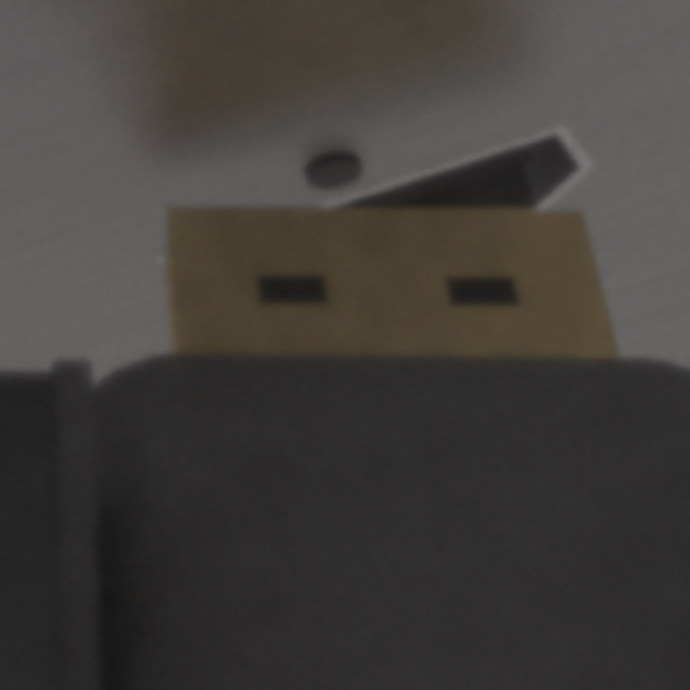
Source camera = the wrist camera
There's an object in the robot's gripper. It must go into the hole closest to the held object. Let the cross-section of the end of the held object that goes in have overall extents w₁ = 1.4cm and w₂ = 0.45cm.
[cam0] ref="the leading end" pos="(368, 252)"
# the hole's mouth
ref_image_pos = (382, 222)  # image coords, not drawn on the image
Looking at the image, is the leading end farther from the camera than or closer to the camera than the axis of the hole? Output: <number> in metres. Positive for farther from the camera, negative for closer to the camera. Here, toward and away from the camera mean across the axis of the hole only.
-0.0037
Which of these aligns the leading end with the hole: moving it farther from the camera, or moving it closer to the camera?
Farther
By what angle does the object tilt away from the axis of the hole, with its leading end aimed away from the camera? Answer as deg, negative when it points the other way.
+22
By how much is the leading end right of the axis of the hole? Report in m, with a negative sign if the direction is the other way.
-0.0007
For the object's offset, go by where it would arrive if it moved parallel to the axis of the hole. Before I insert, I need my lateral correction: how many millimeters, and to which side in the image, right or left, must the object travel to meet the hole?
0.7 mm, right
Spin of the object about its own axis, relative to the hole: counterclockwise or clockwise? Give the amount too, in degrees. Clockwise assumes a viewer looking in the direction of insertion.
27° clockwise
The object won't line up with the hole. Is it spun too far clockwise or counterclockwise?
It's spun 27° too far clockwise.
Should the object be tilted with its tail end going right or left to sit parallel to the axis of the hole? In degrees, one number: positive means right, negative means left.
+3
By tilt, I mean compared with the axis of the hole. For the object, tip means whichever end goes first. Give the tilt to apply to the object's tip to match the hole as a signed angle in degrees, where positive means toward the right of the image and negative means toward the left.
-3°
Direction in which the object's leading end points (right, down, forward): [0.03, -0.52, 0.85]
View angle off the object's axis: 43°
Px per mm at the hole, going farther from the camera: 12.2
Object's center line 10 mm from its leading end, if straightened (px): (433, 534)
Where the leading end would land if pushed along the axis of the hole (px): (352, 180)
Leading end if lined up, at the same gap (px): (399, 293)
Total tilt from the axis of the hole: 23°
